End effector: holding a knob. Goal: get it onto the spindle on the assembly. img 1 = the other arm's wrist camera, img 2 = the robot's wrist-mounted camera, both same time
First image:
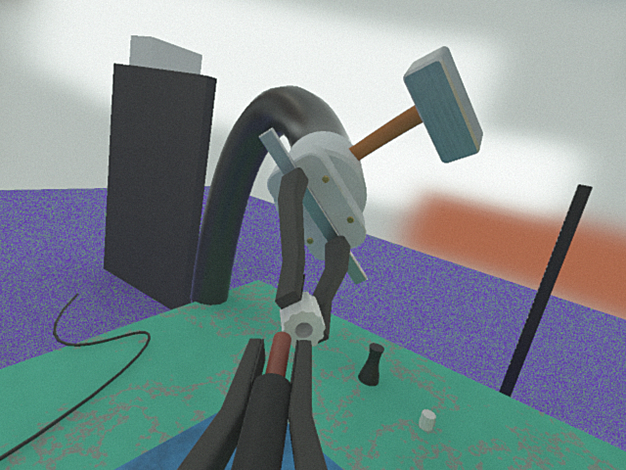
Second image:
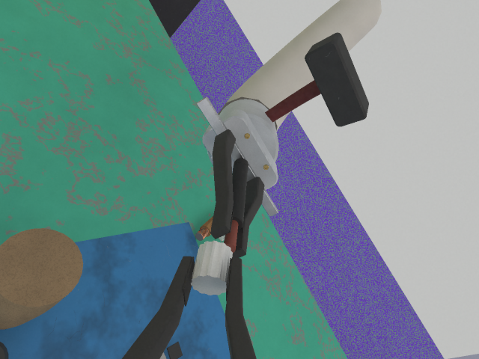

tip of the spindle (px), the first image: x=282, y=338
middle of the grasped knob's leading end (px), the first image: x=303, y=330
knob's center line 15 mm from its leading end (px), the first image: x=299, y=311
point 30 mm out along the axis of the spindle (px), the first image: x=291, y=292
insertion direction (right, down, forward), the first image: [-0.06, 0.43, -0.90]
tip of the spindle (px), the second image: x=229, y=248
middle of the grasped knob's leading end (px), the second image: x=215, y=251
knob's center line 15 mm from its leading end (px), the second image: x=210, y=279
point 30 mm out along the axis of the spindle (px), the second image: x=222, y=294
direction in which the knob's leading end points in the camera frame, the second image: [0.09, -0.65, 0.76]
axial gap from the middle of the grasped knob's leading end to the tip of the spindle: 0.81 cm
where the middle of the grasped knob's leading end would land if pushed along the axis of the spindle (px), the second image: x=217, y=241
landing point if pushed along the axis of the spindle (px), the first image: x=302, y=344

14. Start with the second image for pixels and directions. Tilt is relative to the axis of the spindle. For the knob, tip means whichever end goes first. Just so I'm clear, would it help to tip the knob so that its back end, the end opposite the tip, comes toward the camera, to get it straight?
Yes

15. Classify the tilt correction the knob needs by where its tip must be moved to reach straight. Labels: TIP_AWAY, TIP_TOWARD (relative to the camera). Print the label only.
TIP_AWAY

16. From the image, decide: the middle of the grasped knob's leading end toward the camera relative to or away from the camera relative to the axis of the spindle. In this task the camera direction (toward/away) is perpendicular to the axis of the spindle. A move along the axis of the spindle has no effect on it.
toward

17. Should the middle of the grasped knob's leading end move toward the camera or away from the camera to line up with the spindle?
away
